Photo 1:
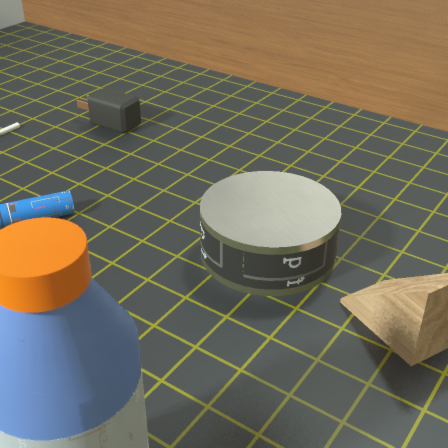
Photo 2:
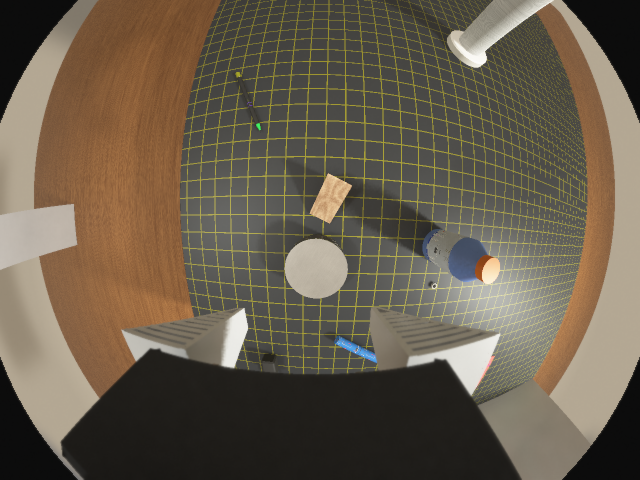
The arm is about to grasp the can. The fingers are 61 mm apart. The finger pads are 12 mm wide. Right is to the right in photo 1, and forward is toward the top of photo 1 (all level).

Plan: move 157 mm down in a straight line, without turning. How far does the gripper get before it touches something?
All the way
